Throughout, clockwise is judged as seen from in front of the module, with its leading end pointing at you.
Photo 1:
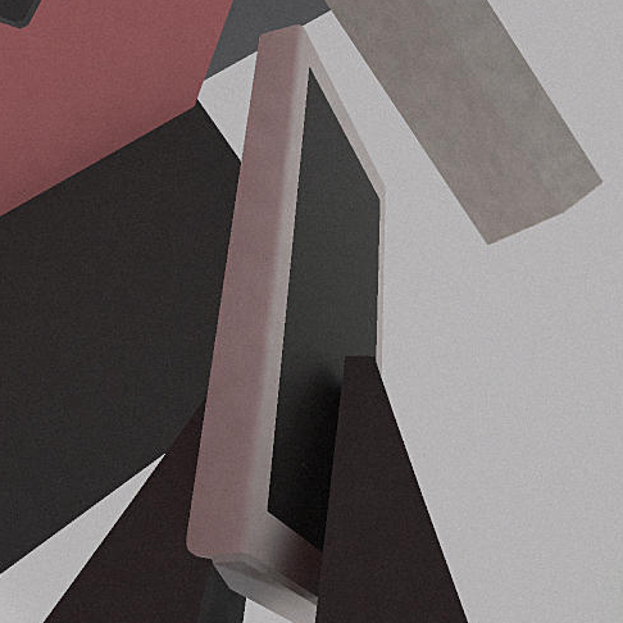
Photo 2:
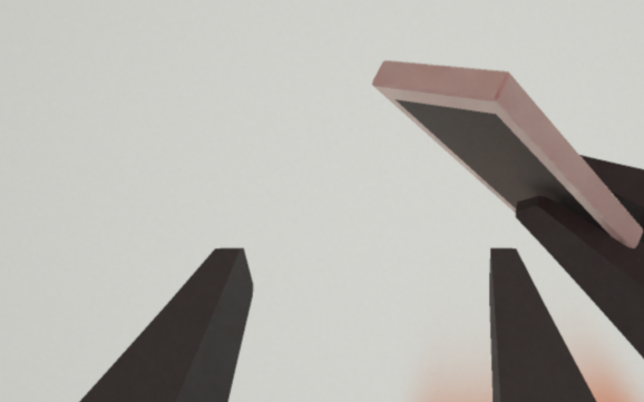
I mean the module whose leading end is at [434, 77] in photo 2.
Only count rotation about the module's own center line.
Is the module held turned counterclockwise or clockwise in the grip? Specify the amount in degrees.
Clockwise, 18°
